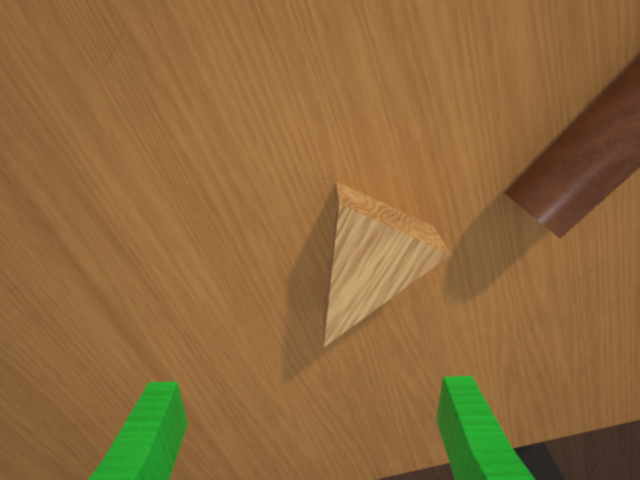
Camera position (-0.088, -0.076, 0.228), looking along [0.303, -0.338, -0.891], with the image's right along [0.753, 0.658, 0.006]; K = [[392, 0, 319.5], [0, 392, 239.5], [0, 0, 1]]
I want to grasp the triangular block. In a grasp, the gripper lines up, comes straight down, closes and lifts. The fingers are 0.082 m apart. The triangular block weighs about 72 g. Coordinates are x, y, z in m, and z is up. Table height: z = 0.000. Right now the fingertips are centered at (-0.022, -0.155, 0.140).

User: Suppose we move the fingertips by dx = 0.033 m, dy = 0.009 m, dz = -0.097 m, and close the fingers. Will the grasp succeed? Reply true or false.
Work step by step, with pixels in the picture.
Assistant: Open fingertips: (295, 279) and (442, 276)
Their height above the table: 0.043 m
Way in: clear.
Between the pads: nothing. They close 0.006 m short of it.
Answer: false

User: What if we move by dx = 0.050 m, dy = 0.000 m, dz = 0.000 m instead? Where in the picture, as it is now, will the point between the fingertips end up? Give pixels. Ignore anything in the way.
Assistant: (417, 465)
